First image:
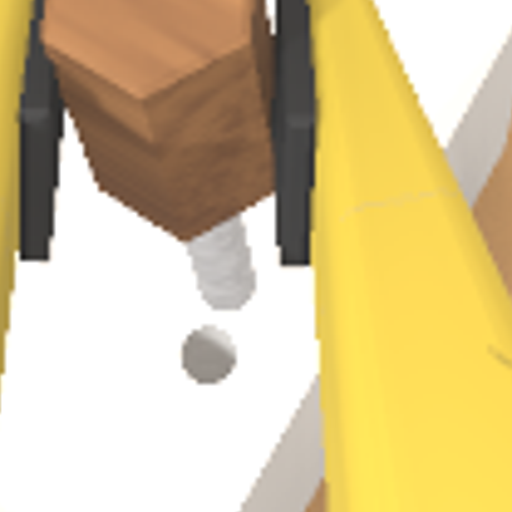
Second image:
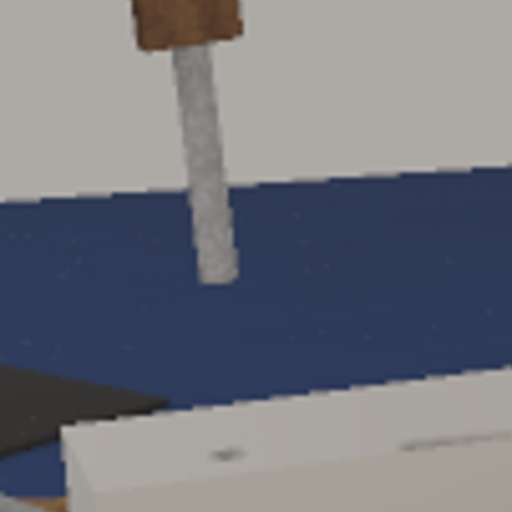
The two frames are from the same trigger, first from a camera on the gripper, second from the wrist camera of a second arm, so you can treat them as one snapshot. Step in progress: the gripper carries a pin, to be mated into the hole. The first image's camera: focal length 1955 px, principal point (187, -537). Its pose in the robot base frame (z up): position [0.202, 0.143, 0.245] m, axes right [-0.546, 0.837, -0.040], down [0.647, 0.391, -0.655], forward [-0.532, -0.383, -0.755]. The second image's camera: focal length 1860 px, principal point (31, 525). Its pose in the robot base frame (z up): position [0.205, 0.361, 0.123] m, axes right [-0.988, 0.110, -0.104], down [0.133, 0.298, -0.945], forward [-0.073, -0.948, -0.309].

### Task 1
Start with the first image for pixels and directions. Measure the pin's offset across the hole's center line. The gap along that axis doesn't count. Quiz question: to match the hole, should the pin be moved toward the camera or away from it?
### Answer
Away from it

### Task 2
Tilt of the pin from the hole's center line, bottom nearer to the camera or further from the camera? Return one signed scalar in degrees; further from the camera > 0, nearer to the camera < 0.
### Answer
0

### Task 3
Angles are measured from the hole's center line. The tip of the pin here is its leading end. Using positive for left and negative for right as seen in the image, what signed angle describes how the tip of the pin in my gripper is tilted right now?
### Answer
-4°

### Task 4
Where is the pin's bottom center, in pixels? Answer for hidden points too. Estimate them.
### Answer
(227, 283)

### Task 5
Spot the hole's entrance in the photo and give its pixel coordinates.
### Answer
(208, 354)

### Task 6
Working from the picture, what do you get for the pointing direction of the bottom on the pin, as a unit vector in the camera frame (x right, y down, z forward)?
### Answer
[0.10, 0.64, 0.76]

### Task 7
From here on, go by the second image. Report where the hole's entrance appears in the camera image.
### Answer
(229, 454)

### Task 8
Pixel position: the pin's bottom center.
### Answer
(219, 282)

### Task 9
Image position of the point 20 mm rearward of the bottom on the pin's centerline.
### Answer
(201, 136)

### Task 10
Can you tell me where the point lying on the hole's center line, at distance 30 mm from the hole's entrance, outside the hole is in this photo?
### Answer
(214, 248)

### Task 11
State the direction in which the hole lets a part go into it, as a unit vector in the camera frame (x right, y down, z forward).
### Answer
[0.10, 0.95, 0.31]

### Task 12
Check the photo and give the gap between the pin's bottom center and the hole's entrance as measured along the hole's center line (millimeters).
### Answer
26

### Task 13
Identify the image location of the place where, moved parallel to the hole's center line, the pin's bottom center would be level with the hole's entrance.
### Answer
(232, 460)

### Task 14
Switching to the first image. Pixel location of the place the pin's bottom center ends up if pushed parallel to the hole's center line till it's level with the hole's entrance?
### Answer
(234, 375)
